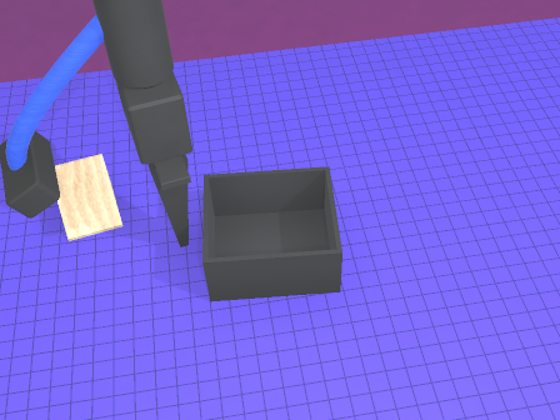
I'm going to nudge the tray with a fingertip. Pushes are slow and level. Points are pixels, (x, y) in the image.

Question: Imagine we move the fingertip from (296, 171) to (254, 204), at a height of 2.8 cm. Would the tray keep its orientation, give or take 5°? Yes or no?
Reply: No
